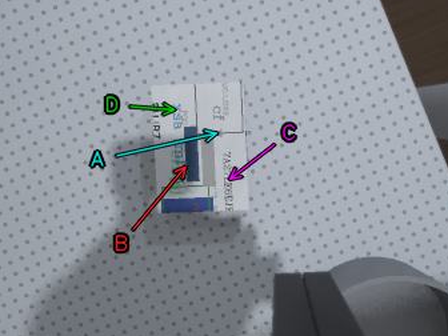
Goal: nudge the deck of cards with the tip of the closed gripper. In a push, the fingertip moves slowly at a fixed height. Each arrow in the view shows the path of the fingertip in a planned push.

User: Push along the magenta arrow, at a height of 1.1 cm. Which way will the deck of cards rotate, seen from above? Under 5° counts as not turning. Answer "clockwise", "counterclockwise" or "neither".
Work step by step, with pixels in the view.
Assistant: The push goes from (274, 144) to (230, 179).
In the view, it goes mostly left.
The center of mass is at (202, 147).
The push's line passes below the center of mass.
Pushing left, below the center of mass, turns it clockwise.
Answer: clockwise
